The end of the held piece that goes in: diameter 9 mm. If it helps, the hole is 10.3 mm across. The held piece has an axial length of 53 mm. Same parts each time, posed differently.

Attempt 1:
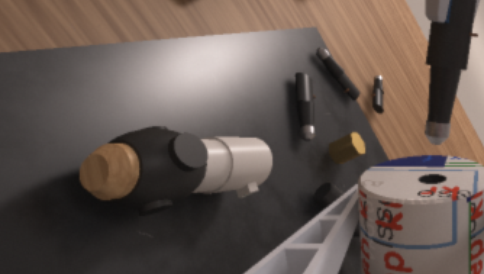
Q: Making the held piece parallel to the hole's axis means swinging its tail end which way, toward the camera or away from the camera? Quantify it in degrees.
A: Toward, 4 degrees
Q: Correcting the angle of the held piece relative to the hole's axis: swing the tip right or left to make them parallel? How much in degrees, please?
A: Right, 8 degrees
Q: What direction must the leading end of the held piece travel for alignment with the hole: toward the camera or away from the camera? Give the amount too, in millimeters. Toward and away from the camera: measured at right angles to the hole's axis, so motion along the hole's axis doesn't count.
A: Away, 0.9 mm
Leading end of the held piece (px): [435, 143]

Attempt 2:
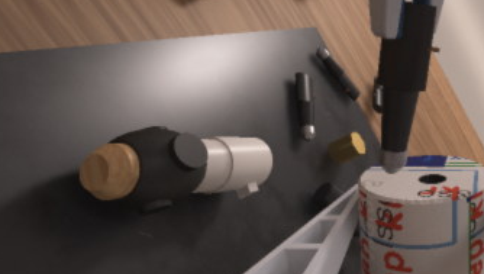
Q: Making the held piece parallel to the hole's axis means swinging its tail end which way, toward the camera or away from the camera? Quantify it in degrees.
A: Away, 6 degrees
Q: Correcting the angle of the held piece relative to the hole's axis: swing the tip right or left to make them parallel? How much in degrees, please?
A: Right, 8 degrees
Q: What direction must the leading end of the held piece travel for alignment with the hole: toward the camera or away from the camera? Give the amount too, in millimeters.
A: Away, 18.6 mm
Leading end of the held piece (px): [391, 171]

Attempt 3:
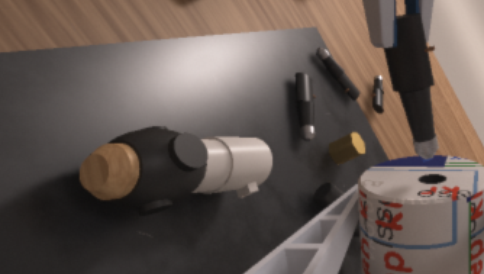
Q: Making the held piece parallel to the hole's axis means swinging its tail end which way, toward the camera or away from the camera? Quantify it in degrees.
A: Away, 9 degrees
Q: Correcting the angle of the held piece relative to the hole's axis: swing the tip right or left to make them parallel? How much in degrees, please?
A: Left, 10 degrees
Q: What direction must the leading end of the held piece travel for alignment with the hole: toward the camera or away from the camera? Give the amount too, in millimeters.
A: Toward, 4.4 mm
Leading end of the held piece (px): [428, 156]

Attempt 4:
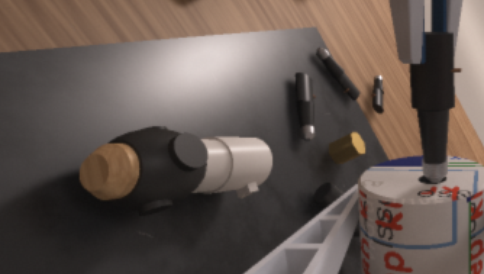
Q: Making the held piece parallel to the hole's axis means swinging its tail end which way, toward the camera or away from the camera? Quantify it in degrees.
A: Away, 6 degrees
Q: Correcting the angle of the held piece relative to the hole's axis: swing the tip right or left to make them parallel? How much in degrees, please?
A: Left, 1 degree
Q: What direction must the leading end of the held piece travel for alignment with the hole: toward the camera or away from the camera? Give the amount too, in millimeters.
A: Away, 3.7 mm
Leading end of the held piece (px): [435, 180]

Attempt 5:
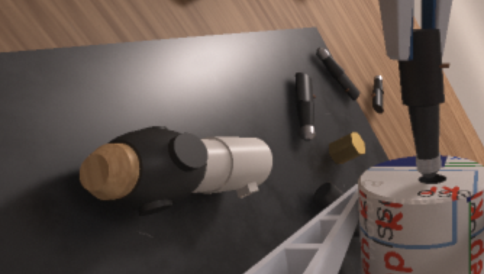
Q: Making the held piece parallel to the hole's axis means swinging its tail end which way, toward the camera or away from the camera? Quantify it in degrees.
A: Away, 5 degrees
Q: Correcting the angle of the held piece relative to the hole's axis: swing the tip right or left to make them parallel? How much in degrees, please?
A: Left, 3 degrees
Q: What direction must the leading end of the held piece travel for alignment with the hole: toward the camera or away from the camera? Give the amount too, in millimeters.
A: Away, 1.2 mm
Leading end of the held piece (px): [429, 175]
